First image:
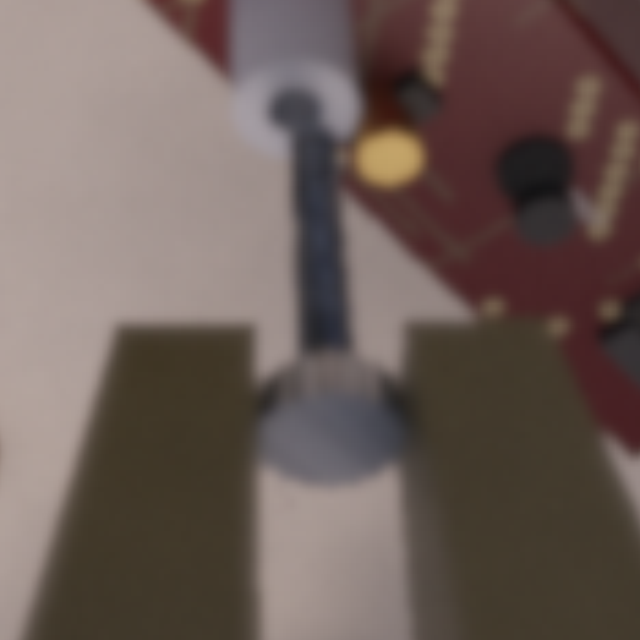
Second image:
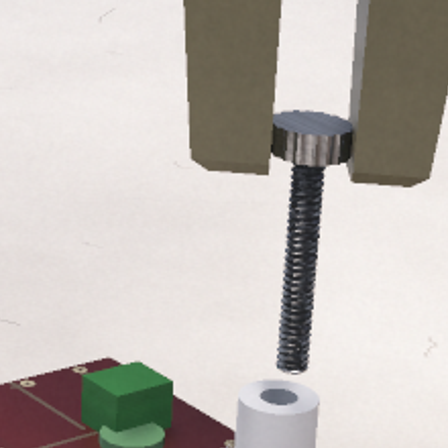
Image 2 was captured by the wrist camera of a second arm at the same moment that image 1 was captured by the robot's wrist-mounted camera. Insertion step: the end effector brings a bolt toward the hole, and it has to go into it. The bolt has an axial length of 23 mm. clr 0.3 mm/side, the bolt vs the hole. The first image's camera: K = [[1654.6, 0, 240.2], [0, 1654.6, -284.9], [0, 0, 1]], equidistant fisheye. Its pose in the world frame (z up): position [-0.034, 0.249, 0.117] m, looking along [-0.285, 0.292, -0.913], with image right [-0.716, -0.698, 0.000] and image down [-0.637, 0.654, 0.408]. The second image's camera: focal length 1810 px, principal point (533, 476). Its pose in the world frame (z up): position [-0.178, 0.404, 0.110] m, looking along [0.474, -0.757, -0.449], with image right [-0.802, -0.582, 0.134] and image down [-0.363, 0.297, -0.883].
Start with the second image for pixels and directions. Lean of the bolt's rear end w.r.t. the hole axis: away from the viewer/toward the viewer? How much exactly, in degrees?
0 degrees
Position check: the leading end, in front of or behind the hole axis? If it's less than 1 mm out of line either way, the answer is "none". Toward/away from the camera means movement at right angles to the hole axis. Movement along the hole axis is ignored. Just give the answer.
none
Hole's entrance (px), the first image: (295, 110)
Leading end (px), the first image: (313, 141)
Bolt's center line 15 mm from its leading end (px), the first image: (324, 324)
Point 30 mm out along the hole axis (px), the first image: (312, 509)
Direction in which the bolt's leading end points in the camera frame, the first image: [0.00, -0.41, 0.91]
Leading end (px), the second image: (292, 368)
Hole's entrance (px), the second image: (279, 396)
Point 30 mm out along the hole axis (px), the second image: (304, 74)
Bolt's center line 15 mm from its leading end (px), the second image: (304, 211)
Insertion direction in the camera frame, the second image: [-0.13, 0.88, 0.45]
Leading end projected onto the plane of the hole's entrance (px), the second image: (289, 397)
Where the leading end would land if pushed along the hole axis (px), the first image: (311, 110)
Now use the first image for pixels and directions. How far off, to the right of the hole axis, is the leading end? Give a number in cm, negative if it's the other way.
+0.10
